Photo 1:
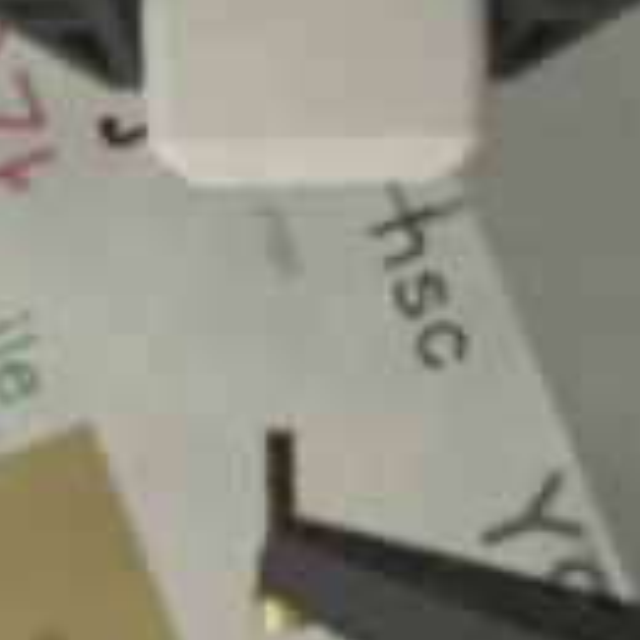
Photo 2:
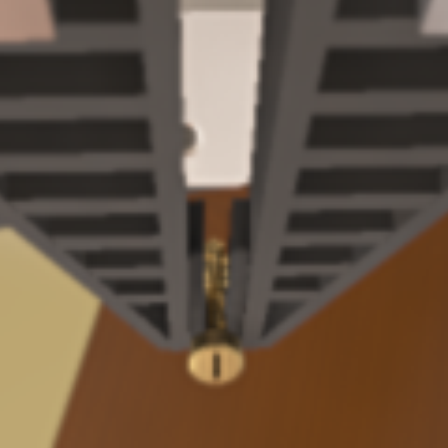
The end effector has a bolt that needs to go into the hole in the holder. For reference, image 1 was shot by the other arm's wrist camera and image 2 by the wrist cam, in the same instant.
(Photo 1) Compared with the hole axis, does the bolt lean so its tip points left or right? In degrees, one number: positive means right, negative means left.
0.0

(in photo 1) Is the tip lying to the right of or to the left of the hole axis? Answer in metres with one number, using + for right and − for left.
0.0017

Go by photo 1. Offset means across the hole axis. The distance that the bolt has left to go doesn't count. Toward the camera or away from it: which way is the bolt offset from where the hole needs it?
Away

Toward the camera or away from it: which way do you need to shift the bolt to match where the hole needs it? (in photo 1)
Toward
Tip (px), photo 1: (279, 429)
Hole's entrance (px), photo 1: (257, 176)
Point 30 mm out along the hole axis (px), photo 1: (264, 447)
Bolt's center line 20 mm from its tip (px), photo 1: (283, 596)
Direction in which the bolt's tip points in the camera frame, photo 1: [-0.02, -0.99, -0.16]
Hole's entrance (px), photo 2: (184, 140)
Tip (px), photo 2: (212, 251)
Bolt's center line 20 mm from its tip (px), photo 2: (215, 348)
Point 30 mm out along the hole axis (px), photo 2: (186, 267)
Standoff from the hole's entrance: 0.0285 m
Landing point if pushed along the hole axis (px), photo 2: (207, 130)
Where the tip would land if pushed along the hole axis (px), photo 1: (272, 178)
